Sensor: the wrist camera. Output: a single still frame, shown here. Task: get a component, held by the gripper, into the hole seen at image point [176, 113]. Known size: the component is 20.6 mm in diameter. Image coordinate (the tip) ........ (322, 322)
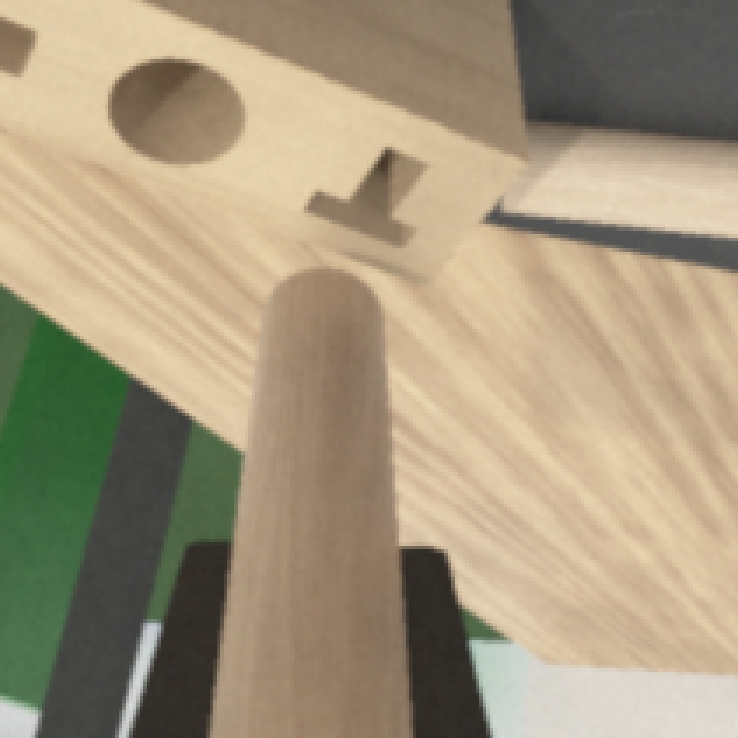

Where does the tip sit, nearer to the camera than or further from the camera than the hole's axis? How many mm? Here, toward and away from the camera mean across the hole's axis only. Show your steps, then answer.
Tip at (322, 322), hole at (176, 113)
Gap along the axis ≈ 11.8 mm
Pushed straight in, it lands at (325, 271)
Its miss has a component of 140.6 px further from the camera
Scale that way ≈ 4.42 px/mm
Offset = 140.6 / 4.42 = 31.8 mm
So: further, 31.8 mm

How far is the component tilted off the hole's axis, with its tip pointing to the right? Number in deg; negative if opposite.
1

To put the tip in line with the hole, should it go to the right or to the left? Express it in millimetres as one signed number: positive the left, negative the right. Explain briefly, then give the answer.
Tip at (322, 322), hole at (176, 113)
Gap along the axis ≈ 11.8 mm
Pushed straight in, it lands at (325, 271)
Its miss has a component of 163.7 px to the right
Scale that way ≈ 6.1 px/mm
Offset = 163.7 / 6.1 = 26.8 mm
So: 26.8

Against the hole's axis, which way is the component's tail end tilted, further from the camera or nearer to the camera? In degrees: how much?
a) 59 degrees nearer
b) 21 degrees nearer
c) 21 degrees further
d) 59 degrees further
b

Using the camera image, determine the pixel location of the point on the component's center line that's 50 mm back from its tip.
(317, 504)

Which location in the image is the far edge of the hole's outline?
(174, 165)

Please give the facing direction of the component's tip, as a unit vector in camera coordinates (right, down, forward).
[0.00, -0.38, 0.92]

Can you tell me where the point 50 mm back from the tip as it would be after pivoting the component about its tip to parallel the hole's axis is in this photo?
(310, 596)
